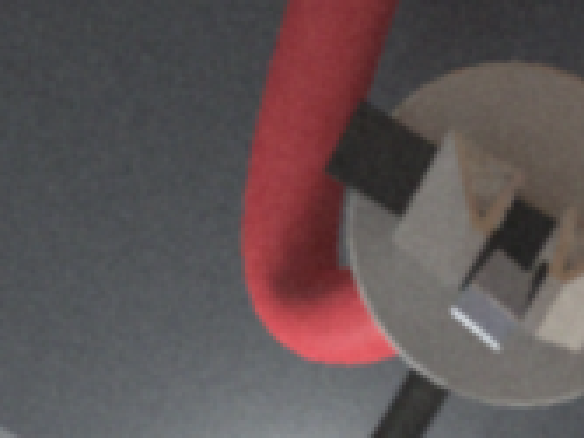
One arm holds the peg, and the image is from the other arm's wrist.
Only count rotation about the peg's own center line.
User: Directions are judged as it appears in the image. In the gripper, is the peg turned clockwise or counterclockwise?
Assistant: clockwise
